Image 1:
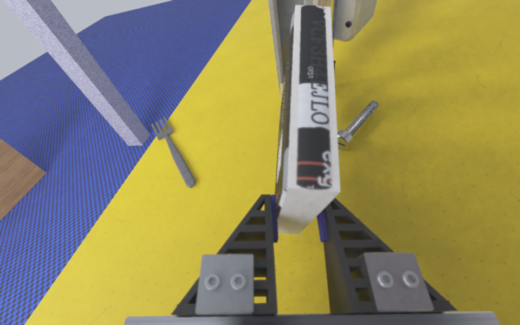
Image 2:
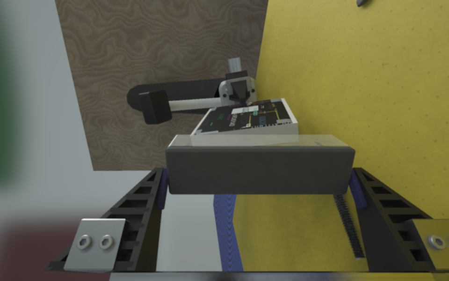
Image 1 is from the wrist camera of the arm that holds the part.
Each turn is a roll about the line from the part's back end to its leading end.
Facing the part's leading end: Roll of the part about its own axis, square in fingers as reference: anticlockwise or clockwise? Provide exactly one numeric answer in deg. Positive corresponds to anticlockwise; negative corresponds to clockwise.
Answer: 0
